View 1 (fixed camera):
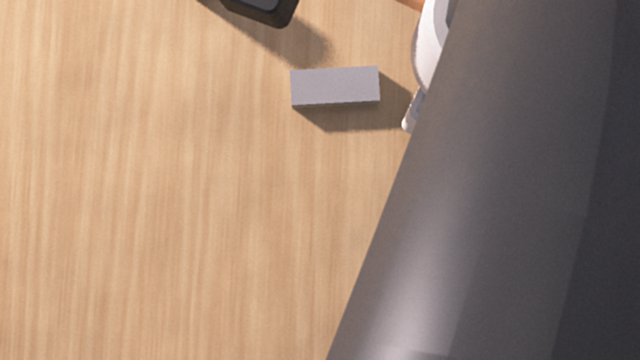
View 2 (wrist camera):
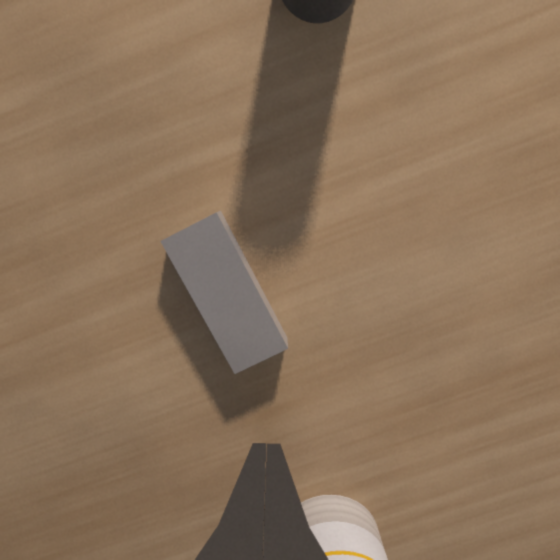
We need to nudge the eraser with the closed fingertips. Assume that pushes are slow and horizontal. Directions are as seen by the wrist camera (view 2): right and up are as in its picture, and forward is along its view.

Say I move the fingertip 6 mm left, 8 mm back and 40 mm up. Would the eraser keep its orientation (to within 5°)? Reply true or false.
true
